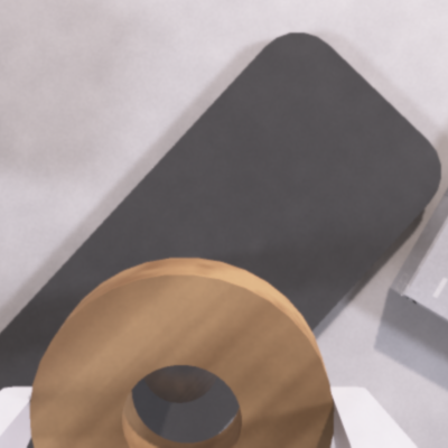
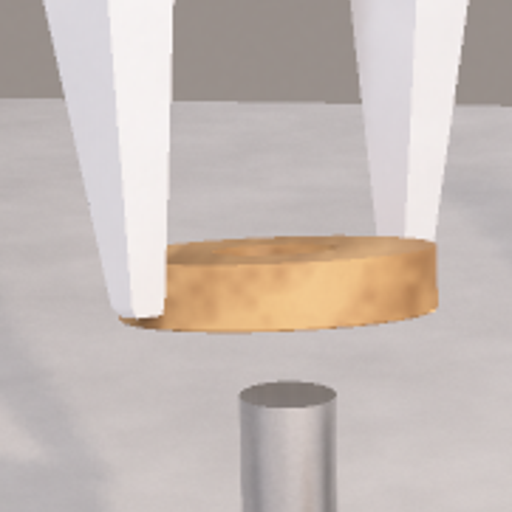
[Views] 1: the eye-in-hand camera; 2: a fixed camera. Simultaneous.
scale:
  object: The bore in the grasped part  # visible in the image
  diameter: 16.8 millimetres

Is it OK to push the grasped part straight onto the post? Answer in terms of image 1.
No. Tilt the grasped part's back end 4 degrees to the right and 7 degrees toward the viewer, pivoting on its leading end. Then slide it straight on.
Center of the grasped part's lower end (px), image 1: (186, 392)
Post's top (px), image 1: (180, 365)
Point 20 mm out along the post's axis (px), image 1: (178, 410)
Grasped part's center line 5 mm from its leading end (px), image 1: (184, 408)
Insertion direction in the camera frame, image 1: [-0.07, -0.04, 1.00]
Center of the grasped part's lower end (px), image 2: (277, 313)
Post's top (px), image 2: (287, 394)
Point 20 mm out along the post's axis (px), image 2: (285, 251)
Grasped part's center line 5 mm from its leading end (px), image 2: (276, 276)
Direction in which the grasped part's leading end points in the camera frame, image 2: [0.04, 0.99, 0.10]
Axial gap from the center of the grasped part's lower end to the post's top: 12 mm
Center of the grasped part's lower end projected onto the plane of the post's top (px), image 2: (279, 395)
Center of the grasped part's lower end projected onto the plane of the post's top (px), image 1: (187, 367)
